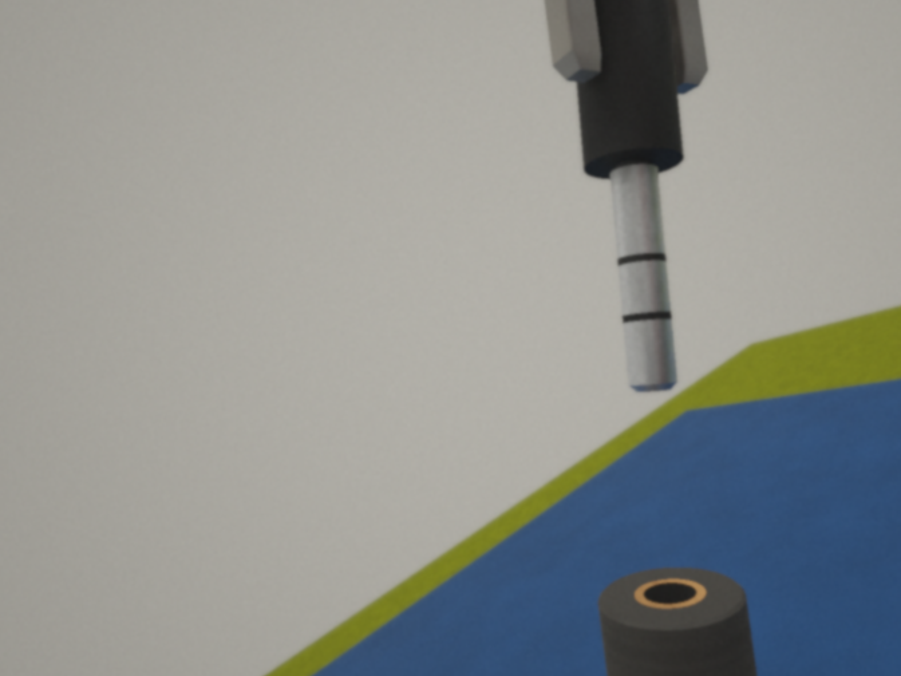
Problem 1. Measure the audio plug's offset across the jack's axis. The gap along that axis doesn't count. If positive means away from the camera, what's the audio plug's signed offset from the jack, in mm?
-3 mm
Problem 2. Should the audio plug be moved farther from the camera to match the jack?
Yes
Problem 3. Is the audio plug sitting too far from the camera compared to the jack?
No
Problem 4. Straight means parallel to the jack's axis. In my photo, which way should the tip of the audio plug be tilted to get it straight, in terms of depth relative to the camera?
Away from the camera
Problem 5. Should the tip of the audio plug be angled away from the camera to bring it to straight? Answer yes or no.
yes
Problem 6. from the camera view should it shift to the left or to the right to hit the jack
to the left
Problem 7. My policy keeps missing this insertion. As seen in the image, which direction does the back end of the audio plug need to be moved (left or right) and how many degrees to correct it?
Left, 2 degrees
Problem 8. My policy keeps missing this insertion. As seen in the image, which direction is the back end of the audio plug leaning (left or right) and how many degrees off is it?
Right, 2 degrees
